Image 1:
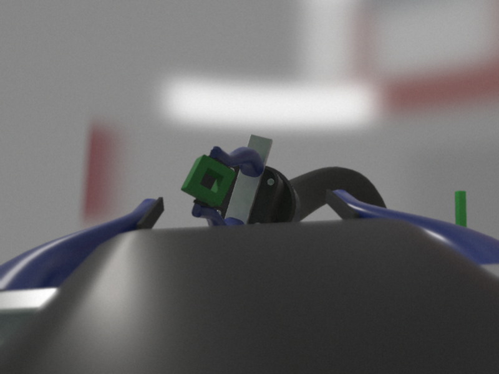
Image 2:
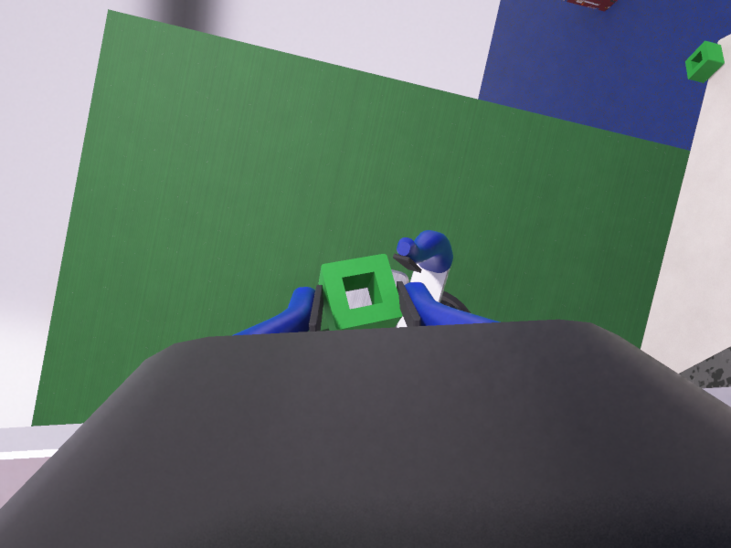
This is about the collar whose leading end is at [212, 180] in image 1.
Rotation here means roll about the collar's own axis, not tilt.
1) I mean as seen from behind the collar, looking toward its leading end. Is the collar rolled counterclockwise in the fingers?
yes
